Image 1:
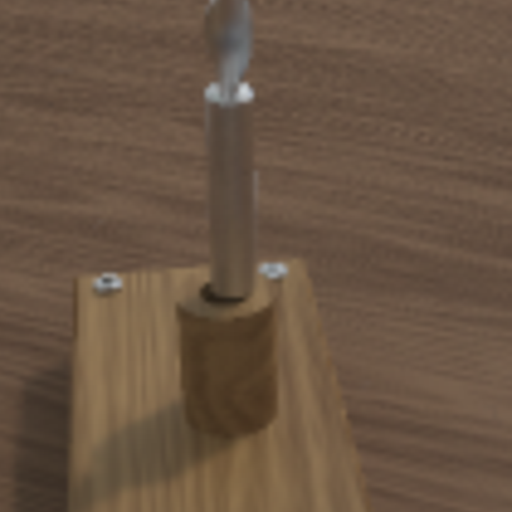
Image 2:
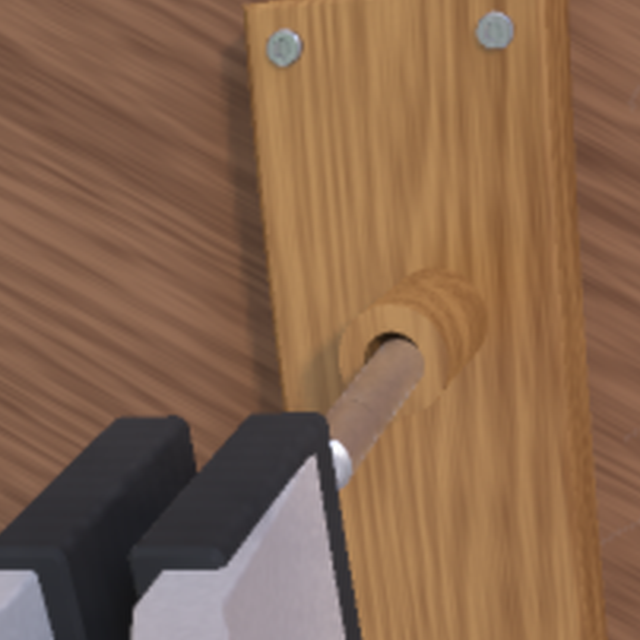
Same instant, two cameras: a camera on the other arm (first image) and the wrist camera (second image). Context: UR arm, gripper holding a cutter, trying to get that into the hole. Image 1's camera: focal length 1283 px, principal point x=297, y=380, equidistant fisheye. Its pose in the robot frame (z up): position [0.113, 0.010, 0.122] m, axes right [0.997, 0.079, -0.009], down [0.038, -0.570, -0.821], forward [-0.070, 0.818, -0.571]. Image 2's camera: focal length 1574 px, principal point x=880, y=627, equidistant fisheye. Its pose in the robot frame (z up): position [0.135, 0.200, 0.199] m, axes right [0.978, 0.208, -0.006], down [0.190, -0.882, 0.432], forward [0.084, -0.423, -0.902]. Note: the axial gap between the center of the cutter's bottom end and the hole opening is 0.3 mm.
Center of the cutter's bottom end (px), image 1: x=233, y=289
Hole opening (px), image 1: x=225, y=291
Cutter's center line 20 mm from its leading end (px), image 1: x=230, y=147
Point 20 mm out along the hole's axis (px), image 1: x=219, y=144
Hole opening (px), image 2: x=393, y=361
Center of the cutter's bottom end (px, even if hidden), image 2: x=401, y=362
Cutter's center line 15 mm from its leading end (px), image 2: x=360, y=415
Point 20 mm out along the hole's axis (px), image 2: x=333, y=419
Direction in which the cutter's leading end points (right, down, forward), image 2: [0.00, -0.50, 0.87]
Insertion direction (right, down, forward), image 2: [0.01, -0.43, 0.90]
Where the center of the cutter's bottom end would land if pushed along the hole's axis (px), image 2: x=402, y=361
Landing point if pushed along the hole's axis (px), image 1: x=233, y=291
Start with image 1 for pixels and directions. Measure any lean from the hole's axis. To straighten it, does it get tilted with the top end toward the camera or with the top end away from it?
Top away
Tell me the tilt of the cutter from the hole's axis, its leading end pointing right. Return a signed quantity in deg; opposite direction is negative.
-1
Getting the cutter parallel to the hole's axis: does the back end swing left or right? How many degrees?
1° left
